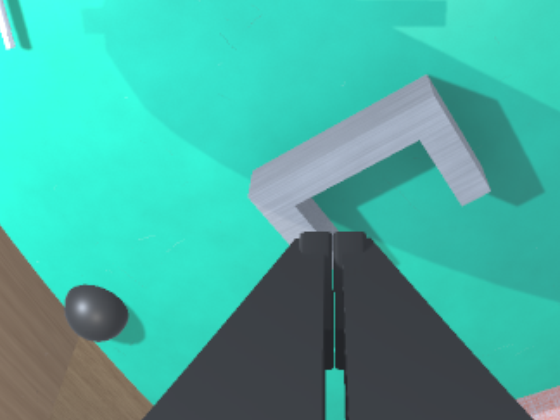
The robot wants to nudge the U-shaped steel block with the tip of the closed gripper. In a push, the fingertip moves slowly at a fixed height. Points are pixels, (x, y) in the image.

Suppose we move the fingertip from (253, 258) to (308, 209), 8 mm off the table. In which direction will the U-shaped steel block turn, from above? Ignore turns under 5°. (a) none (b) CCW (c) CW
a
